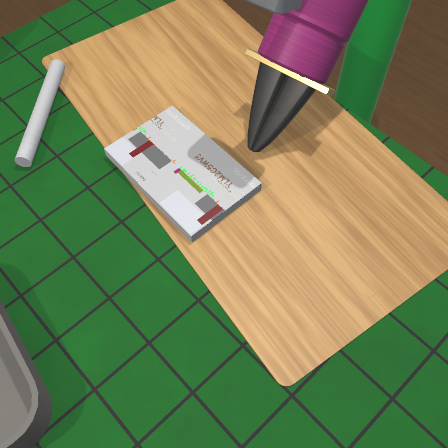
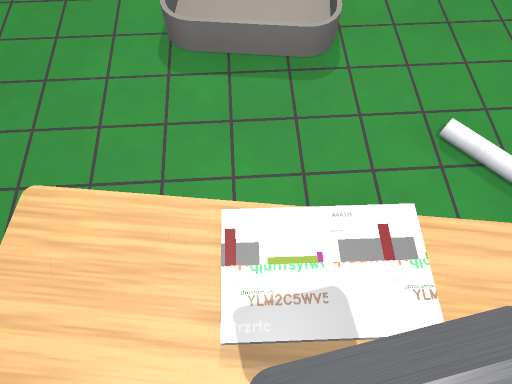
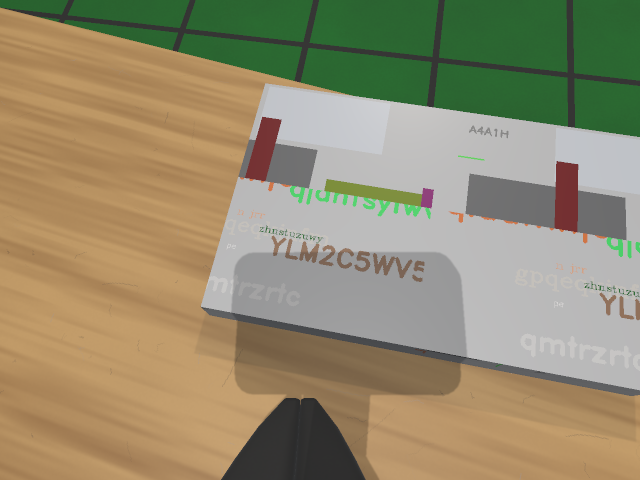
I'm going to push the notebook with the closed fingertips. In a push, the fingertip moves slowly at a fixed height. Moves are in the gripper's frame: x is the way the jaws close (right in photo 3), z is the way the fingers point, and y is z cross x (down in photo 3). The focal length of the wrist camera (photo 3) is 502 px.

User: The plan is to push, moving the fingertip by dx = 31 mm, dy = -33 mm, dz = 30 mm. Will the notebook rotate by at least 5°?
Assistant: No

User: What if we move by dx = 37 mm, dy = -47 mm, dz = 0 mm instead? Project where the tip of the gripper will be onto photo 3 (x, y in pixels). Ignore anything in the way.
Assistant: [435, 264]

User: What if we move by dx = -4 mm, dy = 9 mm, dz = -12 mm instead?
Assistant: [285, 466]
